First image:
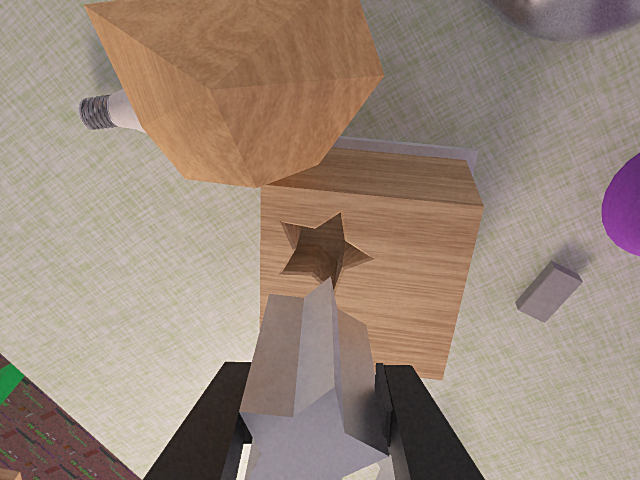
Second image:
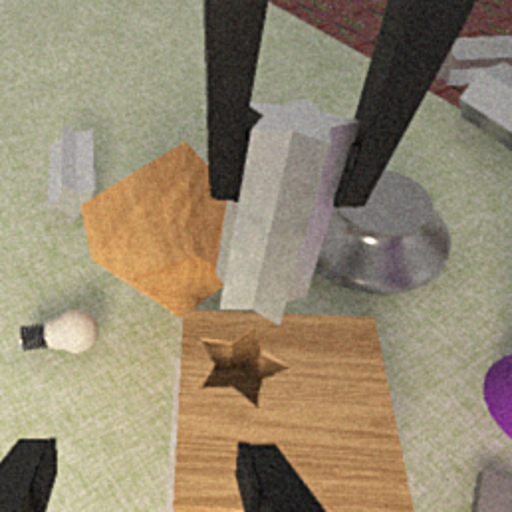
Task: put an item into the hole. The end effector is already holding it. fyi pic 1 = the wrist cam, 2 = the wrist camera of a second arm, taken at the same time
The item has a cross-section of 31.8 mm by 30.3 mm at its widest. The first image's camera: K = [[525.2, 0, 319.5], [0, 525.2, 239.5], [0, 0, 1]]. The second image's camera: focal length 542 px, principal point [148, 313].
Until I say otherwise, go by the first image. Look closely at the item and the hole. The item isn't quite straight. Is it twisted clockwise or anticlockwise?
anticlockwise

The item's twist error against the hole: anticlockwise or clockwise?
The twist error is anticlockwise.

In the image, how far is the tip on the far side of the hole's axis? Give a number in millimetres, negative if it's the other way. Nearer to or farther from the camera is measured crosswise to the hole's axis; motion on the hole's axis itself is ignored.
-1.1

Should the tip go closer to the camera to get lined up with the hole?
No

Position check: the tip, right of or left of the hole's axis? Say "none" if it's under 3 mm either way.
none

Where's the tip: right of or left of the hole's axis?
Right

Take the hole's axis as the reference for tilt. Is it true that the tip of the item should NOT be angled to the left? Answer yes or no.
yes

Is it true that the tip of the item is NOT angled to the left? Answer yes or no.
no

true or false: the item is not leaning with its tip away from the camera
false

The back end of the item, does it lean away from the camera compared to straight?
No

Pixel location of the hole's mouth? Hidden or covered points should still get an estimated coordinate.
[321, 253]

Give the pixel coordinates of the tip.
[312, 323]

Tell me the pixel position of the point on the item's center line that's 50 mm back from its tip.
[308, 423]

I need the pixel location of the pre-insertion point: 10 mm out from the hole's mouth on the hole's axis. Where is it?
[319, 266]

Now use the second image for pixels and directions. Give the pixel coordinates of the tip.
[257, 293]

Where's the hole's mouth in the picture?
[240, 364]

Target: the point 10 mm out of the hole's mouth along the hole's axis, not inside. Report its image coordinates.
[243, 350]

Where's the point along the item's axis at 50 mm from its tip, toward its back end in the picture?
[289, 153]

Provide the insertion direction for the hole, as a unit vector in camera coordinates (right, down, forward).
[0.05, 0.60, 0.80]

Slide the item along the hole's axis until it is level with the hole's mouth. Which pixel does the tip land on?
[244, 362]

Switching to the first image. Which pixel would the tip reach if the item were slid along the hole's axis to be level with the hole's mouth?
[326, 251]
